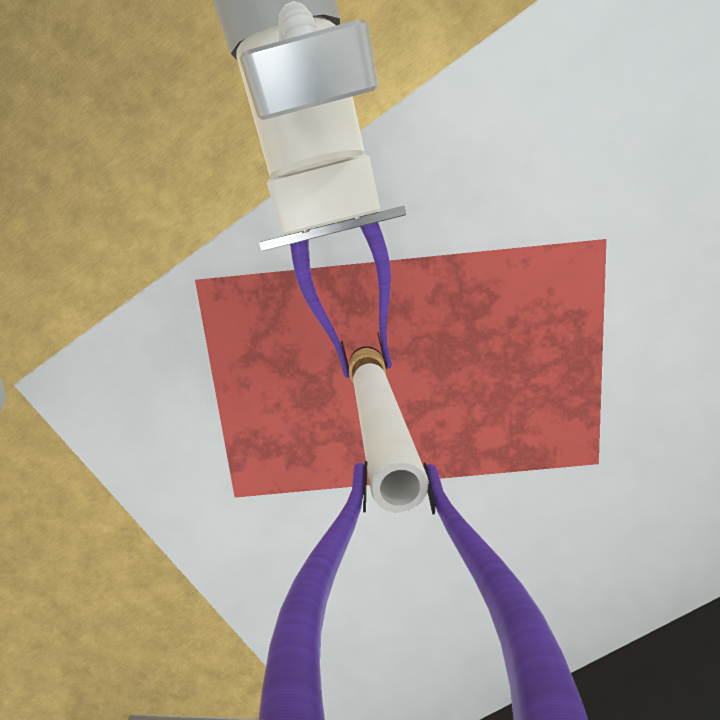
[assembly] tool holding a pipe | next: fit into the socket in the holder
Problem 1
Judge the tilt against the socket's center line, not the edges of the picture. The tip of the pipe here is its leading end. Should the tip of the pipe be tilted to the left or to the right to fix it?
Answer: The tip should be tilted to the right.
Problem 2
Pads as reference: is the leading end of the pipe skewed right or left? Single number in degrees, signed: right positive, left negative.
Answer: -5
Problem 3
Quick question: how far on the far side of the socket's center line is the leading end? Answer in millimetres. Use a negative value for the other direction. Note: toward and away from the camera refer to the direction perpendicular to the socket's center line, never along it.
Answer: -2
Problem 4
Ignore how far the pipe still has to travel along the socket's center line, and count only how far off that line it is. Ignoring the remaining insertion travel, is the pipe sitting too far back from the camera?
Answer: No.
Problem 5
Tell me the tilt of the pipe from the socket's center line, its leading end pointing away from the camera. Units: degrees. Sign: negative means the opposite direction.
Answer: 0
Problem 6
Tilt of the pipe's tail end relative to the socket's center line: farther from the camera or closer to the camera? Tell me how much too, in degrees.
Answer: 0°
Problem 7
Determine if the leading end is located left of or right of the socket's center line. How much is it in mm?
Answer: right, 1 mm
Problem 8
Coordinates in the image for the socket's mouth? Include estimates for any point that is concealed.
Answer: x=367, y=372
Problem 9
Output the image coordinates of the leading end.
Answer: x=369, y=379
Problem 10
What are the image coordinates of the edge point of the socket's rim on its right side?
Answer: x=383, y=370
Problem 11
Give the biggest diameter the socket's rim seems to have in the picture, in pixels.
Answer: 32 px
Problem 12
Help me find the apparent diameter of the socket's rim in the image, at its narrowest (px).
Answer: 30 px
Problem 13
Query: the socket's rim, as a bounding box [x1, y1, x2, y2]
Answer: [351, 357, 383, 387]
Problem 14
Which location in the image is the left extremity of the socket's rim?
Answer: x=351, y=374
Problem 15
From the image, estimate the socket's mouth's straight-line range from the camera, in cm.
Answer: 29.6 cm
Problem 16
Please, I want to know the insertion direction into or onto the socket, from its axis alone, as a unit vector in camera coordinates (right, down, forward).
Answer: [-0.02, -0.26, 0.96]
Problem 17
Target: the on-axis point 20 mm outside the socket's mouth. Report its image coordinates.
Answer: x=368, y=381
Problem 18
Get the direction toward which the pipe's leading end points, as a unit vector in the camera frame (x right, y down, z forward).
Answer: [-0.06, -0.26, 0.96]
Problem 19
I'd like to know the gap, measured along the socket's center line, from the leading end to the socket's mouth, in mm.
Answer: 23 mm
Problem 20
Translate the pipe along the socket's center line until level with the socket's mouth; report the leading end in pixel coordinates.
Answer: x=368, y=369
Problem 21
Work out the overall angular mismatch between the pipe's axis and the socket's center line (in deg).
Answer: 3°
